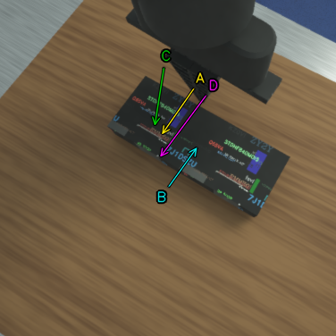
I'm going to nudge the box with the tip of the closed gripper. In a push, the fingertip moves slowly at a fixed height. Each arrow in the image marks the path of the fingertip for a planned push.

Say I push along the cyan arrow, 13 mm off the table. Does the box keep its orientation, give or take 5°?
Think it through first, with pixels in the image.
The push goes from [168, 186] to [196, 148].
In the image, it goes mostly up.
The center of mass is at [198, 145].
The push's line passes through the center of mass.
Pushing up, through the center of mass, slides it with almost no turn.
Answer: Yes
